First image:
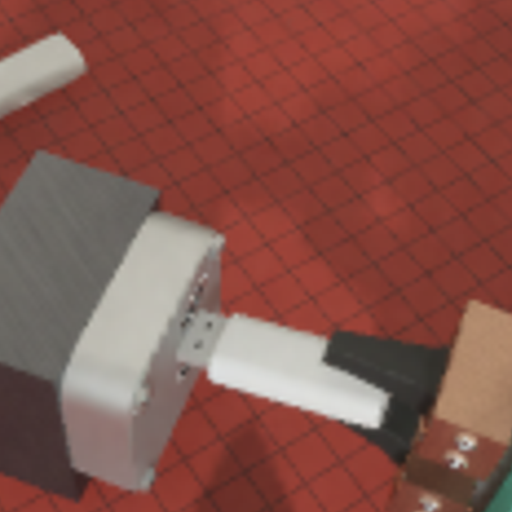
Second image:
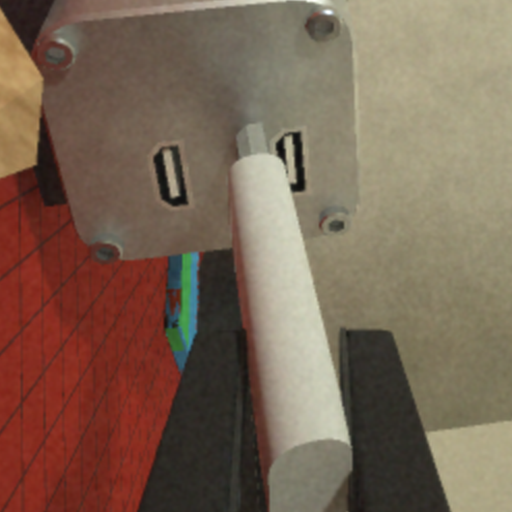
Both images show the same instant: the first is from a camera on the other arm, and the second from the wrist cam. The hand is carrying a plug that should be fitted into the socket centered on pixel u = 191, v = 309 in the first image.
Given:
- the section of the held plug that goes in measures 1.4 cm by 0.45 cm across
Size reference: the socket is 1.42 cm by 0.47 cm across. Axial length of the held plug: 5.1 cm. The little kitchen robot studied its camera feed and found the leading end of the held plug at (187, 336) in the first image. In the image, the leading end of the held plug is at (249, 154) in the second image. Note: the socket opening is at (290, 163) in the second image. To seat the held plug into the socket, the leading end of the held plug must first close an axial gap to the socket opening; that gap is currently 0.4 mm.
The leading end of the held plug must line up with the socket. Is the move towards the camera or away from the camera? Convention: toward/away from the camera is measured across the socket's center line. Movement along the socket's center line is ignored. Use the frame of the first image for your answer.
towards
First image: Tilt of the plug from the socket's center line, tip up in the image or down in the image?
down
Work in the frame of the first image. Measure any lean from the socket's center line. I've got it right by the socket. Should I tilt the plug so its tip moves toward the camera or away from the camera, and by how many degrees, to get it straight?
Tip toward the camera, 6°
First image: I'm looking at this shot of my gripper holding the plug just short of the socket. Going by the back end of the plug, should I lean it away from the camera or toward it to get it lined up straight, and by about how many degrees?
Away from the camera, 6°
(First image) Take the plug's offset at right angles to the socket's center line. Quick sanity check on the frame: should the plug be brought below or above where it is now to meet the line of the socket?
Above
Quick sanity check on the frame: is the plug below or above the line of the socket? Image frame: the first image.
Below
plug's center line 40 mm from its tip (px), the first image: (344, 381)
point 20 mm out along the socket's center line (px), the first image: (269, 336)
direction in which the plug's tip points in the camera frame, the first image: [-0.94, -0.23, 0.25]
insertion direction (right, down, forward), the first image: [-0.94, -0.30, 0.17]
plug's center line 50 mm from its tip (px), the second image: (309, 484)
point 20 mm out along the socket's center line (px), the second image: (300, 261)
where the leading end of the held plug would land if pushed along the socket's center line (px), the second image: (249, 153)
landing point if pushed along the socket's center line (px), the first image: (186, 336)
